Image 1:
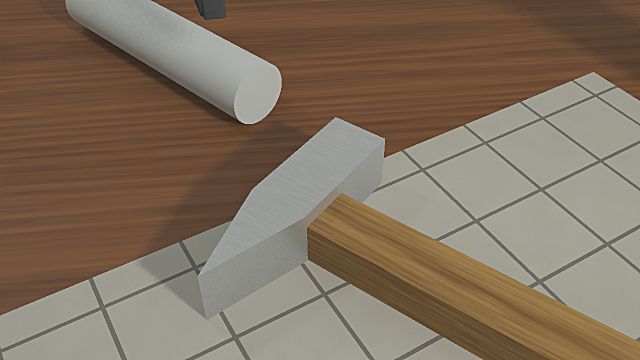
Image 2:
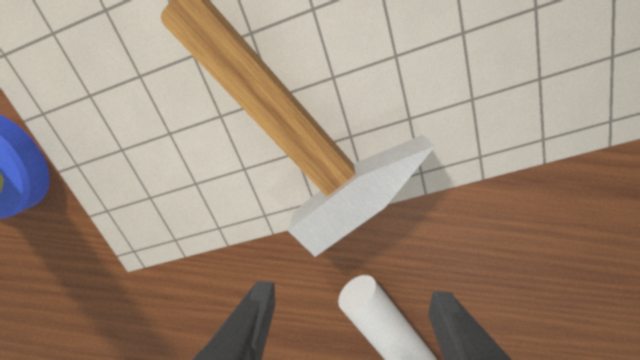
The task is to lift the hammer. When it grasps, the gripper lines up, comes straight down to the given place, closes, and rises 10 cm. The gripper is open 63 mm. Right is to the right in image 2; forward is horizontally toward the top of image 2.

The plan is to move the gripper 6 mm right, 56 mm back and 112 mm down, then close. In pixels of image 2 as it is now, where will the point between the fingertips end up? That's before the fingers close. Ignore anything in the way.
[349, 249]

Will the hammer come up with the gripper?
No.

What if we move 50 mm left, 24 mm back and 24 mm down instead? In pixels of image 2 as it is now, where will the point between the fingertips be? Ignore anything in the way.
[251, 295]

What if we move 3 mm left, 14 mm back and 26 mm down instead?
[342, 281]

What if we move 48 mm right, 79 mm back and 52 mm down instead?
[416, 334]

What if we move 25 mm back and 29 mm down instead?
[347, 293]
